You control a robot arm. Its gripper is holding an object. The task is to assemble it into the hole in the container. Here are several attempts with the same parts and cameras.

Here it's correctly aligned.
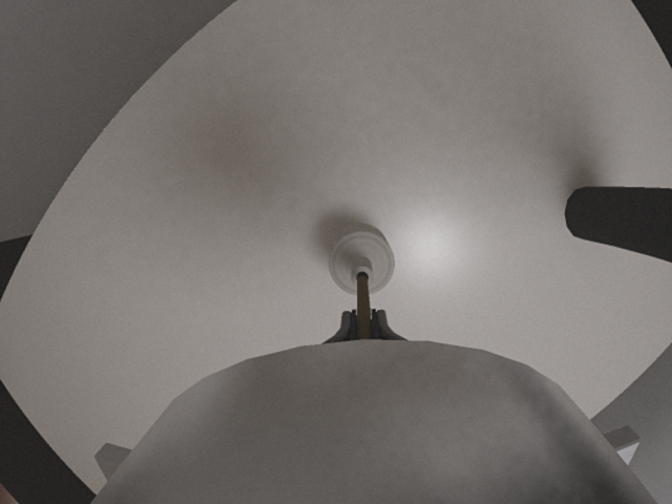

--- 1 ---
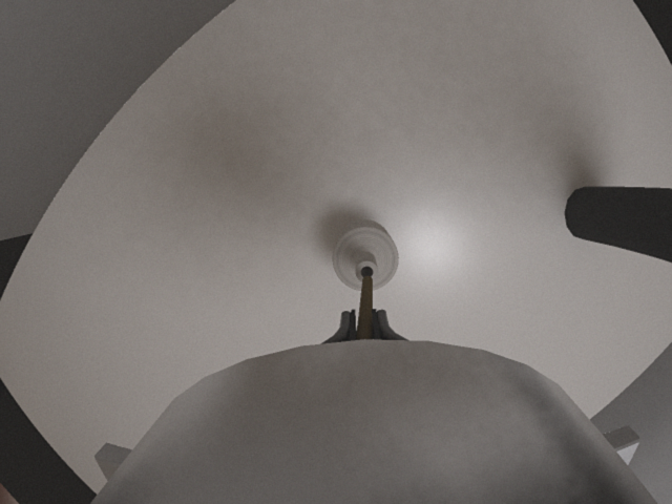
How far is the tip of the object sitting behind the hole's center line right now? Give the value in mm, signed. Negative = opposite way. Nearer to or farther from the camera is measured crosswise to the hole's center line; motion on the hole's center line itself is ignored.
+3.3
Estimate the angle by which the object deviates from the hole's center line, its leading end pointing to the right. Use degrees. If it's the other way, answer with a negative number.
+2.4
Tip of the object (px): (367, 281)

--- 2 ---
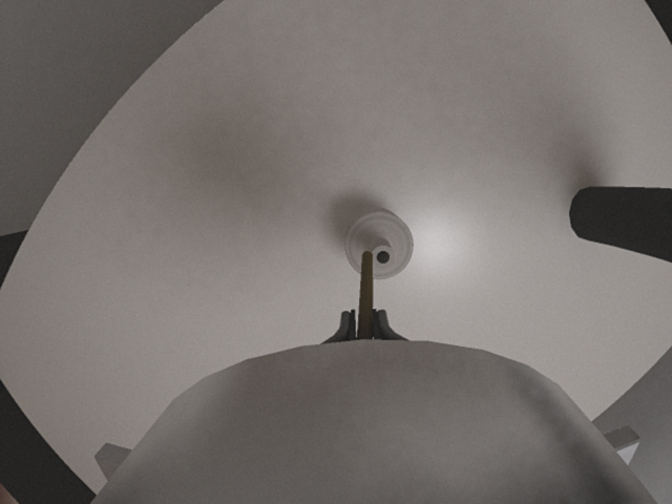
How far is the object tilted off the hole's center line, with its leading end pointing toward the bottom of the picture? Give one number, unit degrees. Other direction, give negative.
-14.5
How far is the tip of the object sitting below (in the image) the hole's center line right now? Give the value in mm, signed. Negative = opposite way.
-1.2
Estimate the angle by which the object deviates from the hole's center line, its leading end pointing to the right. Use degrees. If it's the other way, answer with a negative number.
+1.9
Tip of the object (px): (367, 256)

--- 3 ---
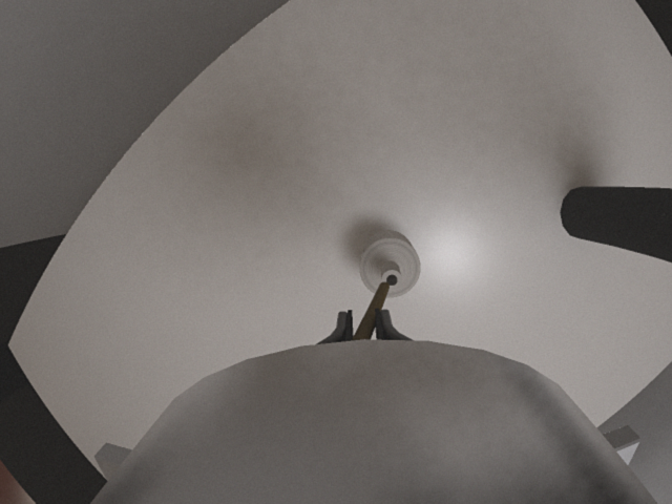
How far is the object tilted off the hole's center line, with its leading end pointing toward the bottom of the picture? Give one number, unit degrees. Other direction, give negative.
+2.0
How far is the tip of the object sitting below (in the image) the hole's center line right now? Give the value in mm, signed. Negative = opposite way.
-2.9
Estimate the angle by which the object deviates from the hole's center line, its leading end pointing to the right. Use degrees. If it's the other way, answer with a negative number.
+6.8
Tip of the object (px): (384, 286)

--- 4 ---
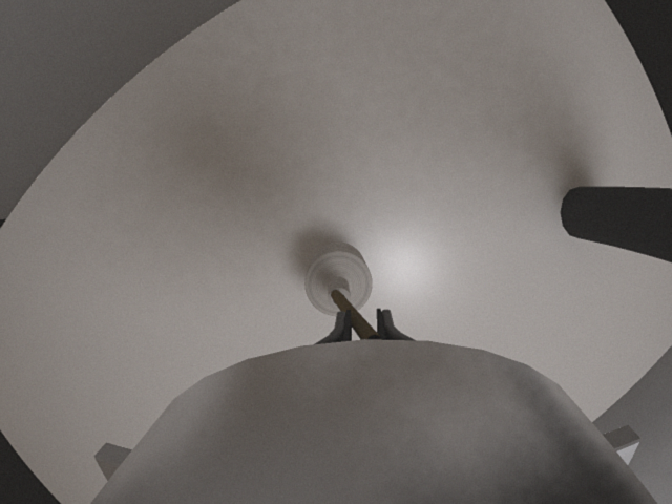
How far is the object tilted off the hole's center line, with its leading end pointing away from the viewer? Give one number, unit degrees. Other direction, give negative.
+4.9
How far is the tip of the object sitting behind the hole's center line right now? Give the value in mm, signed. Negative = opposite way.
-3.0
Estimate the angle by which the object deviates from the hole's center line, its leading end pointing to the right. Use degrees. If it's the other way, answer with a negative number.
-8.3
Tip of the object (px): (336, 295)

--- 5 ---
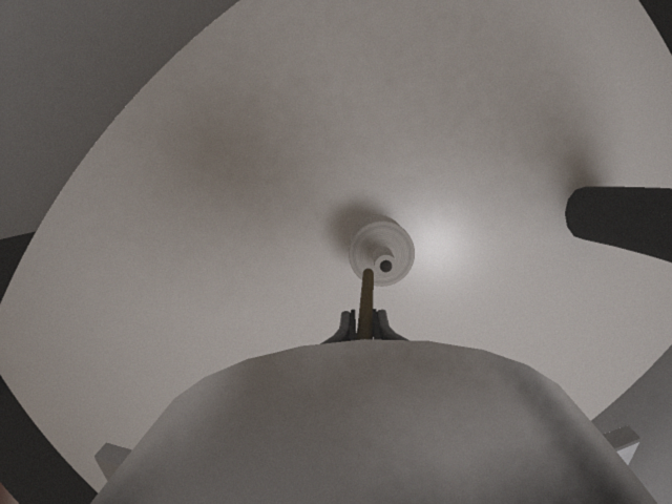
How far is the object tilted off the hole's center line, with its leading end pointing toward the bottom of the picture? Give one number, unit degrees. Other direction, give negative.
-4.5
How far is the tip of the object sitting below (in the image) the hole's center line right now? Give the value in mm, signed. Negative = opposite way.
+2.7
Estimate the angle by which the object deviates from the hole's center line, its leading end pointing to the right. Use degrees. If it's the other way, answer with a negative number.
+2.5
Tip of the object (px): (368, 273)

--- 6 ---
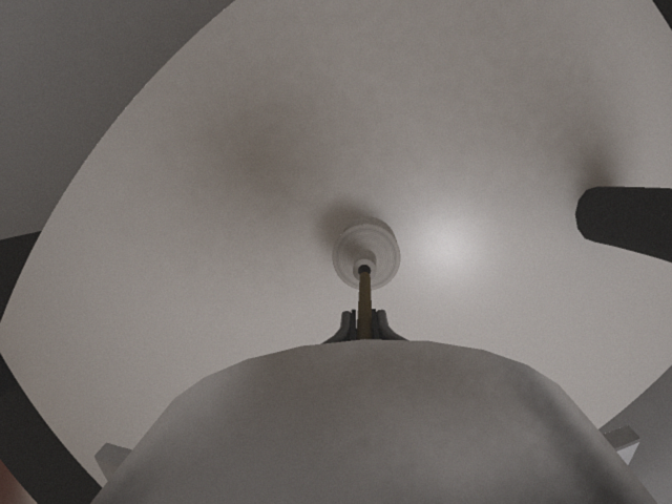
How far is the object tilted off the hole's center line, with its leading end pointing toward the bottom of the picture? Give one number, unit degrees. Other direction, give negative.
-2.3
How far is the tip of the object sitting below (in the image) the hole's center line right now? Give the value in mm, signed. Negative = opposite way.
+3.7
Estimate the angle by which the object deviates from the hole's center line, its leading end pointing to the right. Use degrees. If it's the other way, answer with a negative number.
-2.0
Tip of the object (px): (365, 277)

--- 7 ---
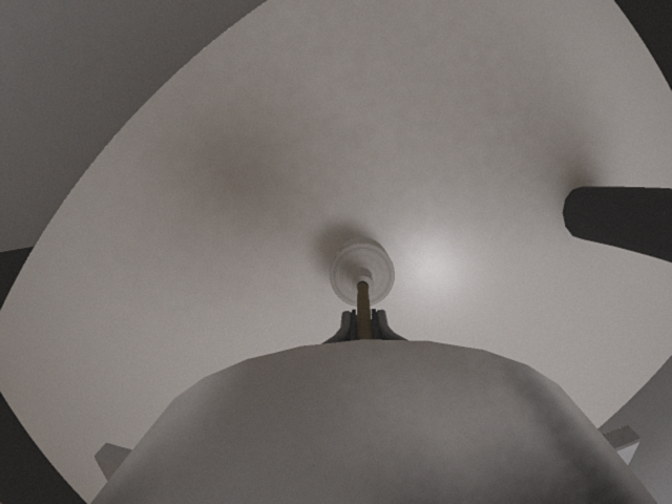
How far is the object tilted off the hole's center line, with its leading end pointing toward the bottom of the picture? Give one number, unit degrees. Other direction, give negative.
0.0
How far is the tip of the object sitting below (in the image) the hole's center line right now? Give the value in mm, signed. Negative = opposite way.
-1.8
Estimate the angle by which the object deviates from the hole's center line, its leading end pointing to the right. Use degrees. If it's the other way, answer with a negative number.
0.0
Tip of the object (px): (362, 287)
